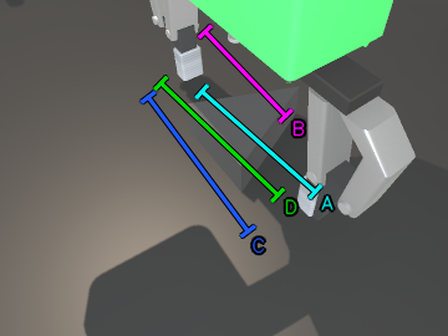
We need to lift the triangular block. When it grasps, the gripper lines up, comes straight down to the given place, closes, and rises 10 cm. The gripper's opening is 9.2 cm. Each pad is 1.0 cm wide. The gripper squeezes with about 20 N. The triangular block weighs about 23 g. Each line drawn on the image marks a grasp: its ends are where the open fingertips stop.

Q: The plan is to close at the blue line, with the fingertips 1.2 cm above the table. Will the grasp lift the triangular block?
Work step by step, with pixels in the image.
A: Open fingertips: [148, 97] and [248, 231]
Way in: clear.
Between the pads: nothing. They close 0.6 cm to the side of it.
Answer: No.
